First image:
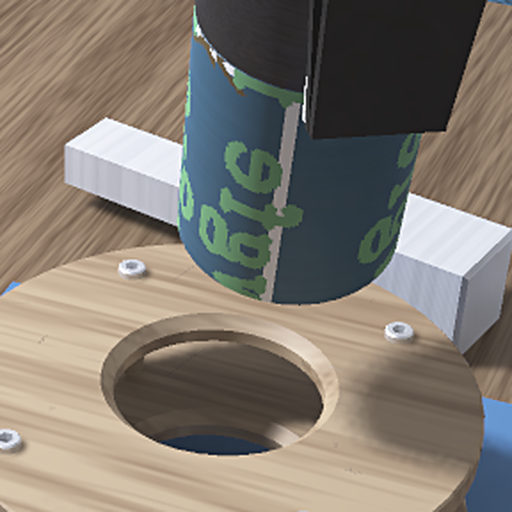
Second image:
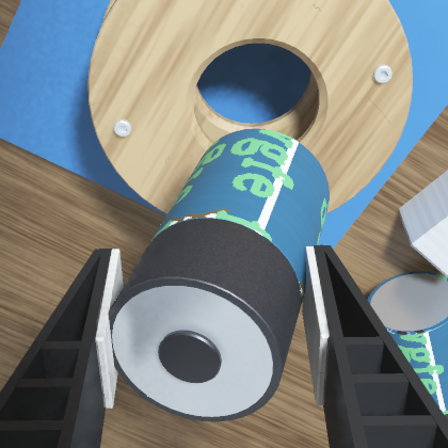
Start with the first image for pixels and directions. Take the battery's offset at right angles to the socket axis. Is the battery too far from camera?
Yes

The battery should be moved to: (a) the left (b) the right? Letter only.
a

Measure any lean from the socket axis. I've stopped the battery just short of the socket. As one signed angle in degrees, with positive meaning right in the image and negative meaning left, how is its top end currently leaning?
2°

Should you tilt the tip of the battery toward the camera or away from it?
toward

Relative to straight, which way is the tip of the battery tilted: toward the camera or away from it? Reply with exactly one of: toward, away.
away

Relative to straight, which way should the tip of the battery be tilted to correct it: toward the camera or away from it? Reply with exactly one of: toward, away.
toward
